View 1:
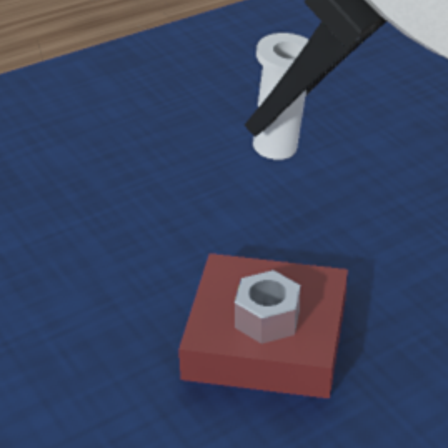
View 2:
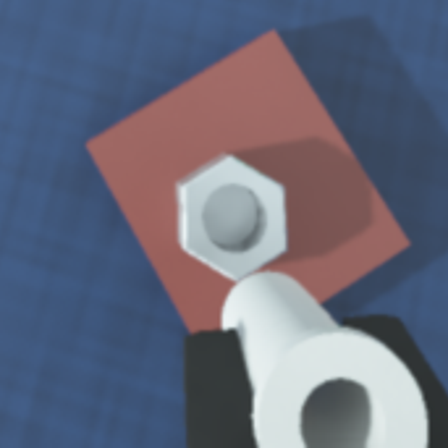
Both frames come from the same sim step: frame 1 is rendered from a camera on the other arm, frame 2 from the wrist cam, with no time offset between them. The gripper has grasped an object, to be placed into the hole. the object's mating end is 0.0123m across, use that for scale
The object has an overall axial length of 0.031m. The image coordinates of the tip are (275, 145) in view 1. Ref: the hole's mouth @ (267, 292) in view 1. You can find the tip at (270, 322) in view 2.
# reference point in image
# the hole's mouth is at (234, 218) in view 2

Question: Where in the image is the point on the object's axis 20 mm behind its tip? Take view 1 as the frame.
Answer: (283, 86)

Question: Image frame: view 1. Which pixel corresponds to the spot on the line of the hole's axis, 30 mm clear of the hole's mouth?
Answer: (268, 221)

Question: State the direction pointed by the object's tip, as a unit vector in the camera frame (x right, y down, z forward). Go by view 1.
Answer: [-0.14, 0.74, 0.66]

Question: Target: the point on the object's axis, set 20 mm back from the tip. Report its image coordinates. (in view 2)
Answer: (311, 381)

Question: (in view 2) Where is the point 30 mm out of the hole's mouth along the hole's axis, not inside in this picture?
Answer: (260, 237)

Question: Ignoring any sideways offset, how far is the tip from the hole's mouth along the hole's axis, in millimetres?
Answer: 64.2 mm

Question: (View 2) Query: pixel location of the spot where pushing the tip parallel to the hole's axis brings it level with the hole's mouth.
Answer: (210, 252)

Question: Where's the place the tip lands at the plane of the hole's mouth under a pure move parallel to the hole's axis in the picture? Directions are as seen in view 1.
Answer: (272, 309)

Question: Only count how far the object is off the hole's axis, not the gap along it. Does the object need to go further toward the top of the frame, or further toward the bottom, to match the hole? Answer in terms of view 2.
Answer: Further toward the top

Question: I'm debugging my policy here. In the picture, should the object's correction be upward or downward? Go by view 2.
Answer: Upward

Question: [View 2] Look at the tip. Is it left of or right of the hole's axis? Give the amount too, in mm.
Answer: 5.0 mm left

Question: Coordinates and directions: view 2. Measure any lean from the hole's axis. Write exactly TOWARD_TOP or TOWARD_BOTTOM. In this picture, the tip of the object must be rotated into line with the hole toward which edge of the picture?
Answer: TOWARD_BOTTOM

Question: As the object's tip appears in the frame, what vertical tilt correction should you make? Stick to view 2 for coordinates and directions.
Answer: Tip tilted down

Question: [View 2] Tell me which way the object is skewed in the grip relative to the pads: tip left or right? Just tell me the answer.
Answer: left

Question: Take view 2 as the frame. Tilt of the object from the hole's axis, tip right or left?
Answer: left

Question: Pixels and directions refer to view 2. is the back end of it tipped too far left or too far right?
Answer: right

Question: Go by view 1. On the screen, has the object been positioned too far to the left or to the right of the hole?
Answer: It has been positioned too far to the right.

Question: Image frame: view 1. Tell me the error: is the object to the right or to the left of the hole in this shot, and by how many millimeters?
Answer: To the right, 1.6 millimeters
